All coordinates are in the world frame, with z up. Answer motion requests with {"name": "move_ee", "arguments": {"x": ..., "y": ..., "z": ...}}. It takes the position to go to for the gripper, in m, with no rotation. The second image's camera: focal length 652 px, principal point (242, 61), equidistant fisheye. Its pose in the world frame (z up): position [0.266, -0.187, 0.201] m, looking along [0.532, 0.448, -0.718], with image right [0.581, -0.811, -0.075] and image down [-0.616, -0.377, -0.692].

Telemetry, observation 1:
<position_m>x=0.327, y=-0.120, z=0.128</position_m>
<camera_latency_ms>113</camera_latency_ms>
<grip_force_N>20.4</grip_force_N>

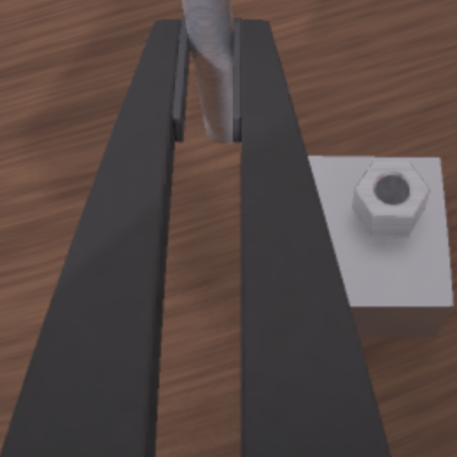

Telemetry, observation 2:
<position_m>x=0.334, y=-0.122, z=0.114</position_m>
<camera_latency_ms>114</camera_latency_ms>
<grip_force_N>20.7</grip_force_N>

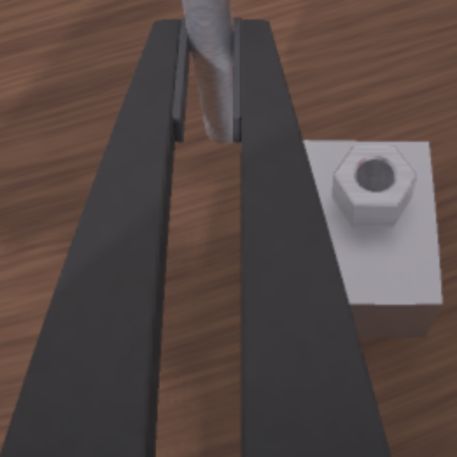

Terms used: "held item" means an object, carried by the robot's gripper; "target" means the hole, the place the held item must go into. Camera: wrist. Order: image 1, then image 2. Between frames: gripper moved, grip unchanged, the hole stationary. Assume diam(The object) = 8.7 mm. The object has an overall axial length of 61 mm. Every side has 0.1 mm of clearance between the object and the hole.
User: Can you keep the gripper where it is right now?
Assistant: {"name": "move_ee", "arguments": {"x": 0.334, "y": -0.122, "z": 0.114}}
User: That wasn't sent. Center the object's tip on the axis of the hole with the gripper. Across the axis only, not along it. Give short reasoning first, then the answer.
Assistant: Now at x=0.334, y=-0.122, z=0.114
Move by x=0.009, y=-0.036, z=0.000
x: 0.334 + 0.009 = 0.343
y: -0.122 - 0.036 = -0.158
z: 0.114 + 0.000 = 0.114
=> {"name": "move_ee", "arguments": {"x": 0.343, "y": -0.158, "z": 0.114}}
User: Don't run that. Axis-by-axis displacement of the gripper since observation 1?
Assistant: x=0.007, y=-0.002, z=-0.014
